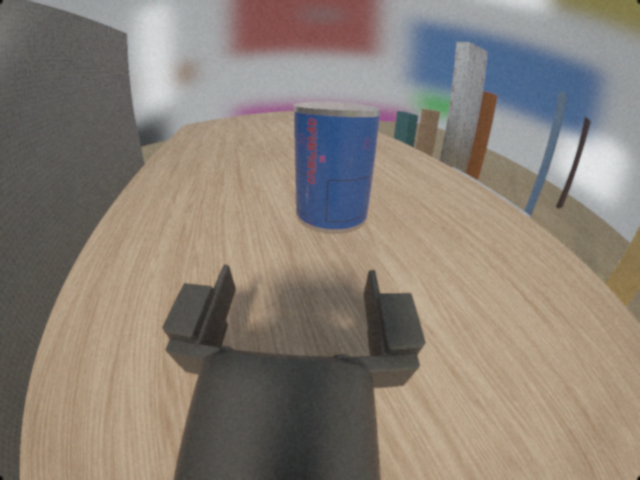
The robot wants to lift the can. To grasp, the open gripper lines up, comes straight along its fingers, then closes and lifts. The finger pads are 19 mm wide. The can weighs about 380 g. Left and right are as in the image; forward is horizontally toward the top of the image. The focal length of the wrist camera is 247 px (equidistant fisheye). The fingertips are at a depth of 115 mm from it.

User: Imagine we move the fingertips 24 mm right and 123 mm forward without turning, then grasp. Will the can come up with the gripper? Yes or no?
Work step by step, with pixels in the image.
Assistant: Open fingertips: (299, 178) and (370, 181)
Their height above the table: 46 mm
Way in: a finger hits the can at (298, 186).
Answer: No

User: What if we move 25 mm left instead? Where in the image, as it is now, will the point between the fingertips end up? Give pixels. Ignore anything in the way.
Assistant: (245, 279)

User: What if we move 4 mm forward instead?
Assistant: (298, 276)

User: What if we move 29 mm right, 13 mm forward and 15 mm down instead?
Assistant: (353, 284)

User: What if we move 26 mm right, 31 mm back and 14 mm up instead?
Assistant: (364, 319)
